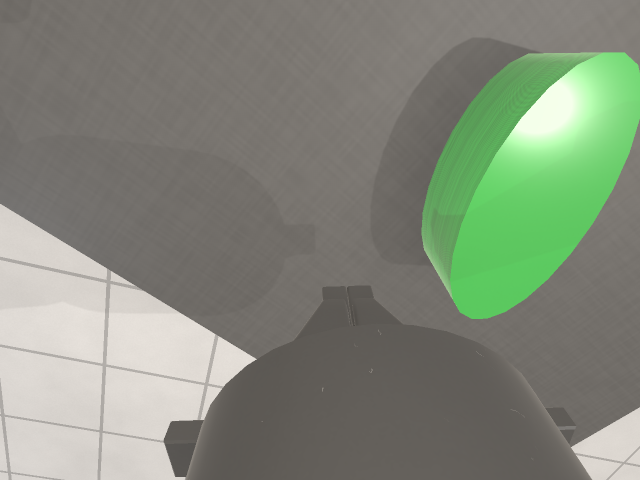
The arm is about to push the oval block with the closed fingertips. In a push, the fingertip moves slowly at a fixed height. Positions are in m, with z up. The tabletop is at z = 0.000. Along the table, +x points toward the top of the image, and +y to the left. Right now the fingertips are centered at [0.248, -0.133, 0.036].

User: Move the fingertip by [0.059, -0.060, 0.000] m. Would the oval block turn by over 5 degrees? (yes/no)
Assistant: yes

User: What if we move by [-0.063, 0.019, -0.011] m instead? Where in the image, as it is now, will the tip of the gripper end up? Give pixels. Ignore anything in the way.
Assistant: [302, 388]

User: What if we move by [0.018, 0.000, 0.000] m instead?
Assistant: [348, 253]
